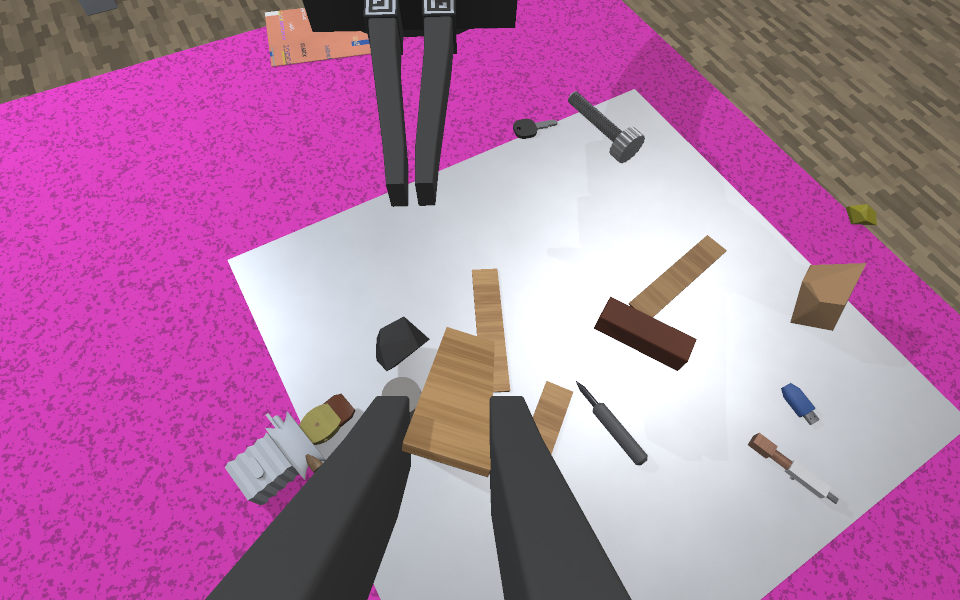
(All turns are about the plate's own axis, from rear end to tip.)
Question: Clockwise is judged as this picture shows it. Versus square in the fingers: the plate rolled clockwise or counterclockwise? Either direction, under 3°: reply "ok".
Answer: Clockwise

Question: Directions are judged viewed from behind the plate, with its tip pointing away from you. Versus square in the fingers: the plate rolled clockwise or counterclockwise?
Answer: Clockwise

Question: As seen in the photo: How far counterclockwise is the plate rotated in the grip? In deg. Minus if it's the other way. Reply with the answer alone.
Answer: -18

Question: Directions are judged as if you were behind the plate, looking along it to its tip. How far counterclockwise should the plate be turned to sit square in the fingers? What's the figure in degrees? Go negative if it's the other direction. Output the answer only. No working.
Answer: 18
